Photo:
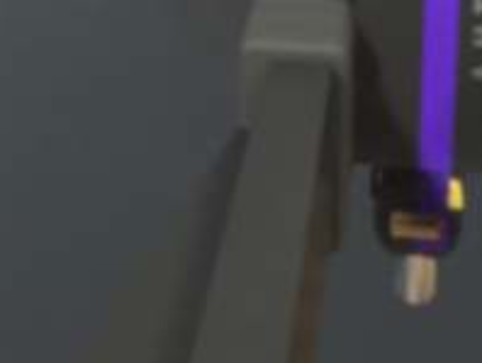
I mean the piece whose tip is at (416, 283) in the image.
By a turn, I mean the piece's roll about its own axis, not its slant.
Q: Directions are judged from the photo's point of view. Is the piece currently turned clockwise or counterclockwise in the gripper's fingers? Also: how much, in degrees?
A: 1° clockwise
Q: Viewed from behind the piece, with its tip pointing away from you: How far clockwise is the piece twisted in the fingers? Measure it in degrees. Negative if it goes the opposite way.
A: 1
